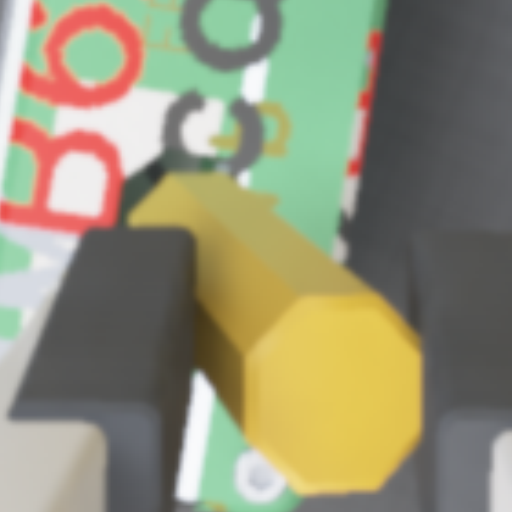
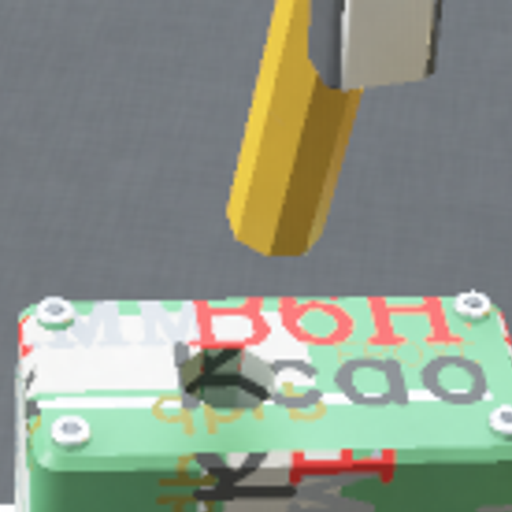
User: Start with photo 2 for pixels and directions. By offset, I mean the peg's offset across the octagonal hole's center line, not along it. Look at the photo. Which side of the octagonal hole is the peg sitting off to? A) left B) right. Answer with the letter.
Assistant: B
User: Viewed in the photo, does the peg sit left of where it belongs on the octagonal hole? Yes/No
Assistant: No
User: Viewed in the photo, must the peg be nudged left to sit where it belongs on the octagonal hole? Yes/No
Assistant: Yes
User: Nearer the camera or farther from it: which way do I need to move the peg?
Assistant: Nearer the camera.
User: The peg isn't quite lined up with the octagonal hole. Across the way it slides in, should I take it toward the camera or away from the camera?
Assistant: toward
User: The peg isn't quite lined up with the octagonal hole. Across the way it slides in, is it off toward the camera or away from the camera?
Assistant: away
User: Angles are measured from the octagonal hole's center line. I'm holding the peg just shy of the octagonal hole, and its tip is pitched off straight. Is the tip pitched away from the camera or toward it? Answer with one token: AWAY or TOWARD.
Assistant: AWAY
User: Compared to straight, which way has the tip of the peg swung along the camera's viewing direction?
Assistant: Away from the camera
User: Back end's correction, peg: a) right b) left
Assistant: b
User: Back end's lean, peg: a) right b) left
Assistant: a
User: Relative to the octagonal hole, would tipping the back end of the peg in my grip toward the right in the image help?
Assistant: No
